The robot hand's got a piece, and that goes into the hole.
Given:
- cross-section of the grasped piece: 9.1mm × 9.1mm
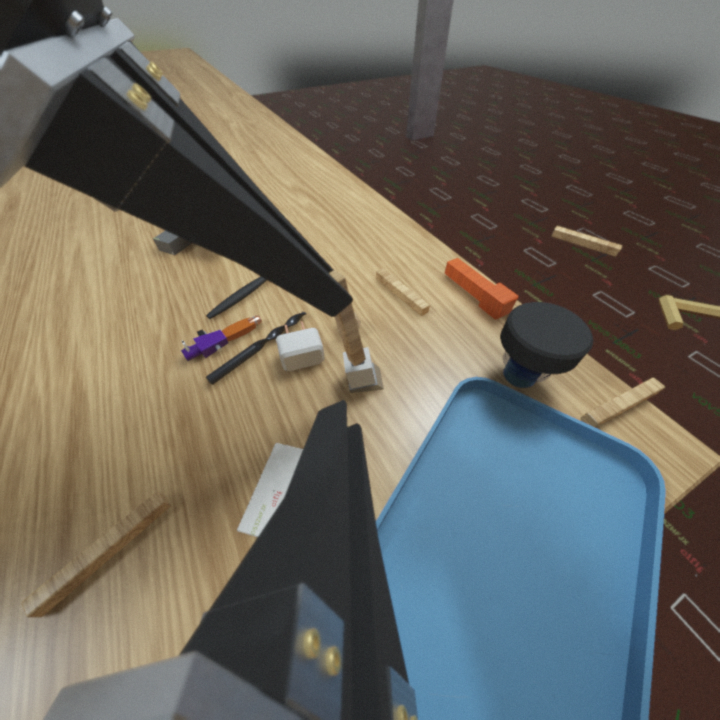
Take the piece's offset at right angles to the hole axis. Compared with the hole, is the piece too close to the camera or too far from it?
Too close

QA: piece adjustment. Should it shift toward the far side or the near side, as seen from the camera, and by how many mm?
Far side, 6.3 mm

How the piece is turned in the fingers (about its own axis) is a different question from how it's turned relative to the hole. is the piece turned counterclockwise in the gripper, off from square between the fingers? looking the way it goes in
yes

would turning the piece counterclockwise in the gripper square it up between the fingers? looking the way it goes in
no

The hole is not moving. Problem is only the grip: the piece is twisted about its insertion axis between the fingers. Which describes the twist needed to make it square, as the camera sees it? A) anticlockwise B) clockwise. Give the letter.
B

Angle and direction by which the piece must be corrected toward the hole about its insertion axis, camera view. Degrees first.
29° clockwise
